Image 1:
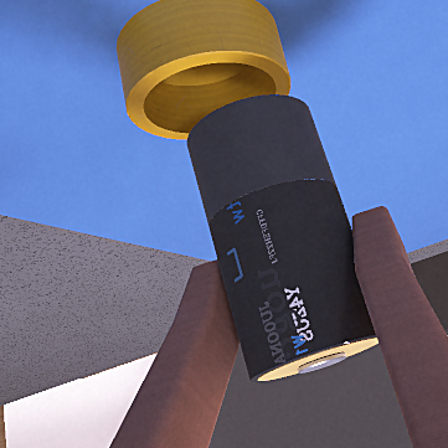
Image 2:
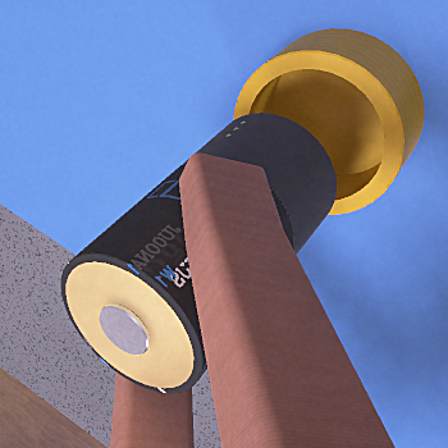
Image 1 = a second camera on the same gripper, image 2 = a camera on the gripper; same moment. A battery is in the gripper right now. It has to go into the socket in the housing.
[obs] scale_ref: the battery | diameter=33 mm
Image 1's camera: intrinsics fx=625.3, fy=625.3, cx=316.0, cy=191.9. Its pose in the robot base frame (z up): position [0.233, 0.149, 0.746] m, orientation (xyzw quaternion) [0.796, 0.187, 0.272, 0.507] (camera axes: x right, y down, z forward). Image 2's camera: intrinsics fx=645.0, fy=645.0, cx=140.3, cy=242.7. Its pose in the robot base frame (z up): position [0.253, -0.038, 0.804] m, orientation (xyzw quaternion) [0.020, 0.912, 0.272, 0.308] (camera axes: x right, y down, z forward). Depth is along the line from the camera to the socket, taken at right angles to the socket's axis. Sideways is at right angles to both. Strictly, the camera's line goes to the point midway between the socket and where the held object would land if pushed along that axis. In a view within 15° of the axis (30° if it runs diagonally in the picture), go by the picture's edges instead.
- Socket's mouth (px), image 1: (211, 101)
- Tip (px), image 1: (249, 129)
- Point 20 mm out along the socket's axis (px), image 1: (226, 168)
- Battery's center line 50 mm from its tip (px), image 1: (306, 313)
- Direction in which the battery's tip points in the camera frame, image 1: [-0.30, -0.89, 0.34]
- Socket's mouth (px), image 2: (311, 138)
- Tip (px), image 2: (272, 174)
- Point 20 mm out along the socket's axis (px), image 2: (278, 173)
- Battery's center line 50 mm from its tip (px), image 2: (159, 293)
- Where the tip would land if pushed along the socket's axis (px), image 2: (290, 156)
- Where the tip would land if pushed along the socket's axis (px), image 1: (241, 93)
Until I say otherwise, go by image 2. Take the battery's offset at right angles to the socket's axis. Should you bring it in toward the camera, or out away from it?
In toward the camera
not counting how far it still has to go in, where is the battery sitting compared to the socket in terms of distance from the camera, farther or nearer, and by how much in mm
farther, 8.0 mm
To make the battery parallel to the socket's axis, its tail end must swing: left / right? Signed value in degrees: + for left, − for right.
0
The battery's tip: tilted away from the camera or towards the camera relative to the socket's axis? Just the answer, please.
Towards
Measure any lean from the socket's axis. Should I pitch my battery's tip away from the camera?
Yes.
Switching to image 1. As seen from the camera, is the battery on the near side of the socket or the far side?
near
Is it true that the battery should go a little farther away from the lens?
Yes
